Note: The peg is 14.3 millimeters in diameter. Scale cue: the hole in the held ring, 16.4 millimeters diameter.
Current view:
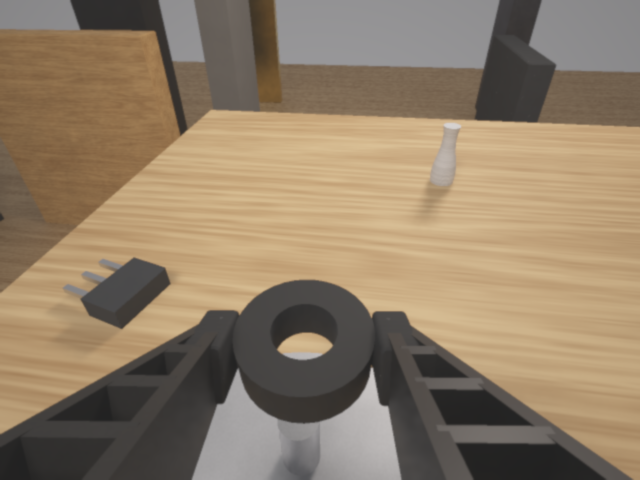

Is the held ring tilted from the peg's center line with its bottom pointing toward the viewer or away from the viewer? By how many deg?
Away, 2.5°

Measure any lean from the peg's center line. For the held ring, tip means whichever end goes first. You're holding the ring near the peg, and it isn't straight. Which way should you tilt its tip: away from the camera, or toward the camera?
toward

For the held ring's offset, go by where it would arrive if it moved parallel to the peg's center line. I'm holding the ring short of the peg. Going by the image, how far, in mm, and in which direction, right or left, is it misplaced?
3.4 mm, right

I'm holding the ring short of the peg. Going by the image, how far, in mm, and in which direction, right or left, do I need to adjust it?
3.4 mm, left

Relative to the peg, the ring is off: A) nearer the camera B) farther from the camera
A
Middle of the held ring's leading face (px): (305, 358)
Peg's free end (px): (298, 419)
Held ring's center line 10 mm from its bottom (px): (304, 335)
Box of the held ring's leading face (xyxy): [240, 308, 371, 423]
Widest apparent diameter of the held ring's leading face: 131 px
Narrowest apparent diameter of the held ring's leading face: 115 px
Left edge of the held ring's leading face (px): (240, 365)
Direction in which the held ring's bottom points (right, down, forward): [0.01, 0.77, 0.64]
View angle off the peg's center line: 28.1°
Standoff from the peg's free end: 40.7 mm
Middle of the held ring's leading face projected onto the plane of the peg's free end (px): (310, 434)
